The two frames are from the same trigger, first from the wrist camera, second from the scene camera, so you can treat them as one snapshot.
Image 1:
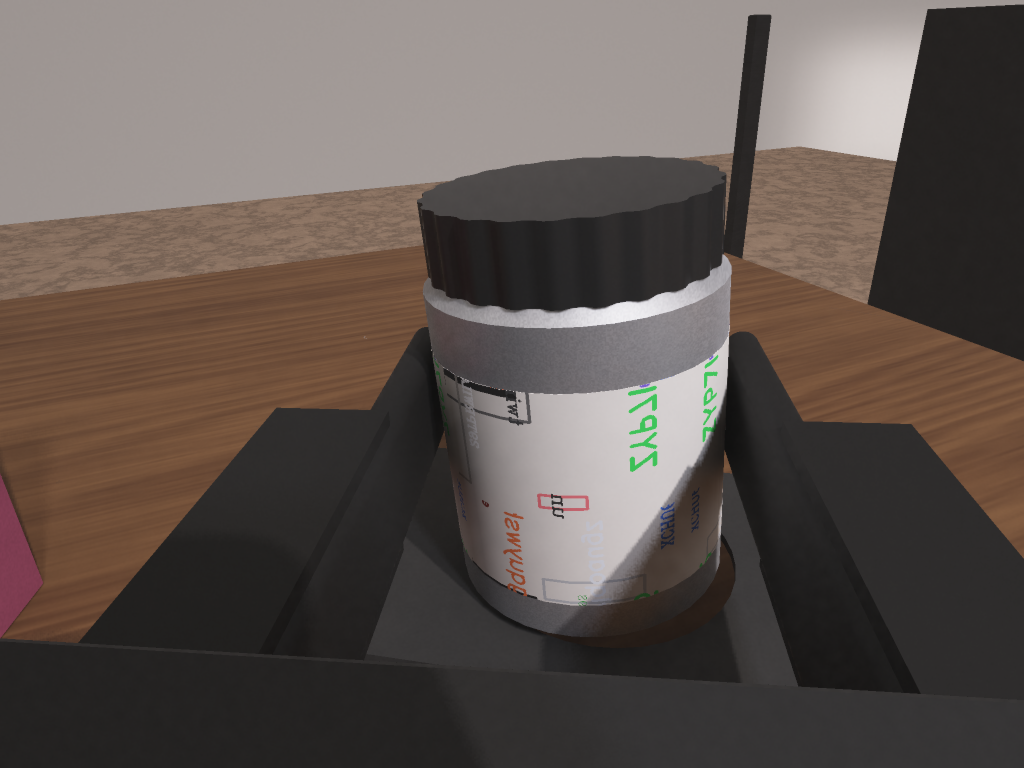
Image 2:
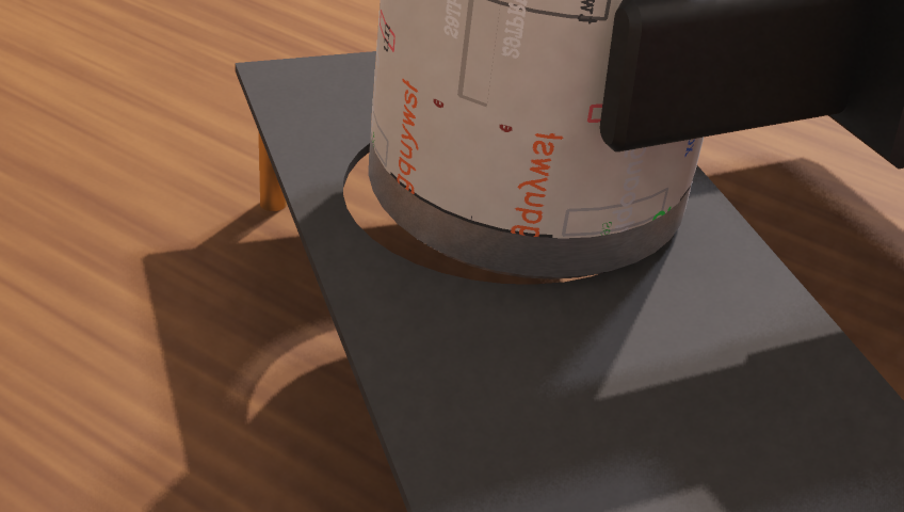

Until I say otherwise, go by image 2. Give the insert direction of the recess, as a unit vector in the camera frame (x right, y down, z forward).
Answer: [-0.06, 0.83, 0.56]
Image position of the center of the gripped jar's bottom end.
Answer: (525, 187)
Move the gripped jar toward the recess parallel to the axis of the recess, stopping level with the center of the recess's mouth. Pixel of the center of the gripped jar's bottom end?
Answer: (524, 197)
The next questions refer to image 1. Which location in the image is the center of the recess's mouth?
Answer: (604, 551)
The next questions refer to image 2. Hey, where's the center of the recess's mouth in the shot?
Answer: (505, 190)
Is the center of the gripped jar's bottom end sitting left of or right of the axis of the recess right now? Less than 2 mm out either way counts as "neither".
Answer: Right
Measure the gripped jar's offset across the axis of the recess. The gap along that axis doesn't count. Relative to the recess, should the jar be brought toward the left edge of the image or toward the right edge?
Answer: It should be brought toward the left edge.
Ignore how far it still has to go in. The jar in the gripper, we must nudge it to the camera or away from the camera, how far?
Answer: Away from the camera, 1.5 mm.
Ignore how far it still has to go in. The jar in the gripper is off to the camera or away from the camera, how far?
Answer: To the camera, 1.5 mm.
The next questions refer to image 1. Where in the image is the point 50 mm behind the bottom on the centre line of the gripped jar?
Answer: (576, 313)
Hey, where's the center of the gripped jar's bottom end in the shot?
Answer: (590, 549)
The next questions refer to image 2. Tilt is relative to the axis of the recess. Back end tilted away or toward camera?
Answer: toward
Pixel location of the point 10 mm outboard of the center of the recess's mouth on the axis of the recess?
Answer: (510, 134)
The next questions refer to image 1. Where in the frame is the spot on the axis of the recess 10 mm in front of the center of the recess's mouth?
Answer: (605, 510)
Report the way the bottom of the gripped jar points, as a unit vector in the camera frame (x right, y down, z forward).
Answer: [0.10, 0.89, 0.44]
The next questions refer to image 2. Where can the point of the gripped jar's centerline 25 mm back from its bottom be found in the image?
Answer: (548, 45)
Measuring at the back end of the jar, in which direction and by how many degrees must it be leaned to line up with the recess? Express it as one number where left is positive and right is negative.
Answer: +3°
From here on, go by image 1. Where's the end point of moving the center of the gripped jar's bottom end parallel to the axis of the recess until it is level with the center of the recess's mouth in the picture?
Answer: (590, 557)
